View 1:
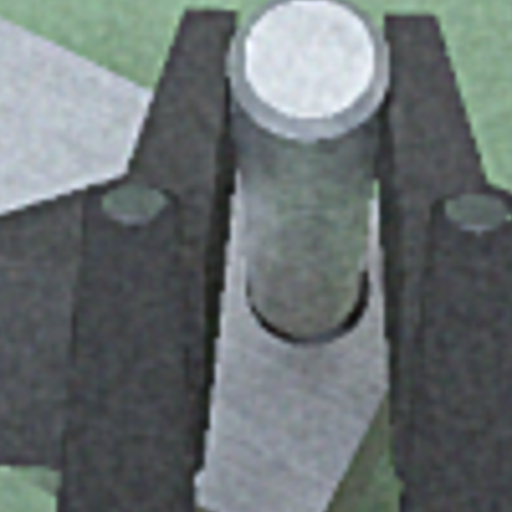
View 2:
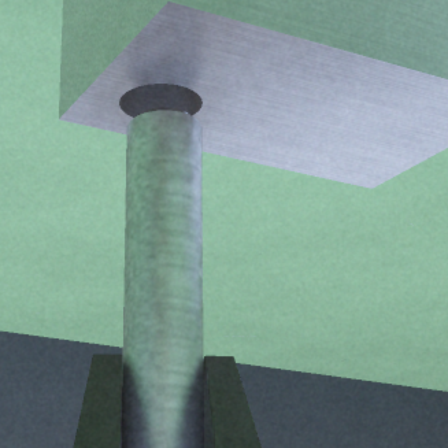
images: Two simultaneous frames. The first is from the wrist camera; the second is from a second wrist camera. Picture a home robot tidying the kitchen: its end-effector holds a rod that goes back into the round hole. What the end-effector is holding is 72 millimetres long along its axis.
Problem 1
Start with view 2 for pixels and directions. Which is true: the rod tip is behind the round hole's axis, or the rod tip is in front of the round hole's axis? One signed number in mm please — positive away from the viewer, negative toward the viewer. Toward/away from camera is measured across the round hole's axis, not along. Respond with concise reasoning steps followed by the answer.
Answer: View 2: tip at [164, 122], round hole at [160, 103]
View 1: tip at [303, 283], round hole at [308, 287]
Let g be the gap along the axis, d the offset away from view 2's camera, and s the offset to the right in view 2
s ≈ 0.7 mm
In view 2 it looks 3.3 mm out along the axis: 0.89 g + 0.45 d = 3.3
In view 1 it looks 0.4 mm out along the axis: 0.31 g + 0.95 d - 0.04 s = 0.4
Solving: g = 4.2 mm, d = -0.9 mm
Answer: -0.9

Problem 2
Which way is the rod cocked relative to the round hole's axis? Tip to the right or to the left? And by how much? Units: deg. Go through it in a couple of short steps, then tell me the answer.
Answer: Tip at [164, 122]
50 mm back along its center line: [162, 387]
If it were straight, that would be at [161, 390]
The difference has a component of 1.0 px to the right
At about 5.92 px/mm, that's 1.0 / 5.92 = 0.2 mm
Its tail end leans asin(0.2 / 50) = 0° that way
Answer: 0°

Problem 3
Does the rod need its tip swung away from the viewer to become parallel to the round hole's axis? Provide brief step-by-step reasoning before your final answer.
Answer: If it were straight, the rod would be seen about 64° from end-on
It's seen about 61° from end-on
Its tail end leans 64 - 61 = 3° toward the viewer, so its tip points away from the viewer
Answer: No
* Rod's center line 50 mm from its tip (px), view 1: [307, 147]
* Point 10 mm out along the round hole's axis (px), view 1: [309, 261]
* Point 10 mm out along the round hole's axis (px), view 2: [160, 153]
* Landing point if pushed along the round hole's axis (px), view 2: [164, 101]
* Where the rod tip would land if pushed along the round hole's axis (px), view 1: [303, 294]

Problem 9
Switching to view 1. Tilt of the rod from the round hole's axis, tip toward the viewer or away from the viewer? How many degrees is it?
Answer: Away, 3°
